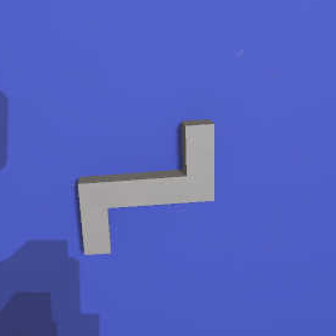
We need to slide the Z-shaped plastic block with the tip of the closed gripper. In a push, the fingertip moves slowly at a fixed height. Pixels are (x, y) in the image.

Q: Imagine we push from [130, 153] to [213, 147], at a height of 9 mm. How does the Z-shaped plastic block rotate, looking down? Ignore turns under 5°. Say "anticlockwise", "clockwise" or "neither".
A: clockwise

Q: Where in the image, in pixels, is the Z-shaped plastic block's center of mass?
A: [145, 188]

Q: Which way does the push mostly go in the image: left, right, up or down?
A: right
